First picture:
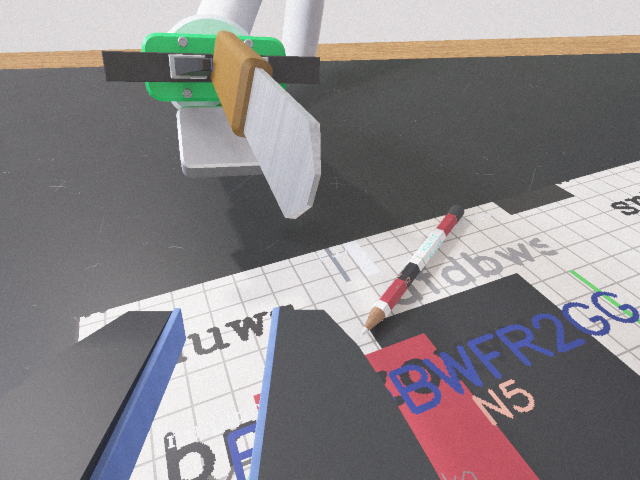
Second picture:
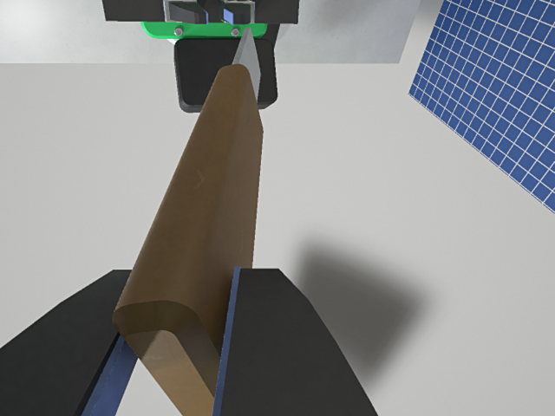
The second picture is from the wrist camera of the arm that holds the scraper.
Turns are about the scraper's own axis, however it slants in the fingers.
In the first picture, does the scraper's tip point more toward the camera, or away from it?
Toward
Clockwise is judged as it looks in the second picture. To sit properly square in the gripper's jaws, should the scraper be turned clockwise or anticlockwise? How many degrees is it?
11.7 degrees clockwise
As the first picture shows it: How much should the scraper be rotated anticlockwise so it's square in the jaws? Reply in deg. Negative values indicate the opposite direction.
11.7
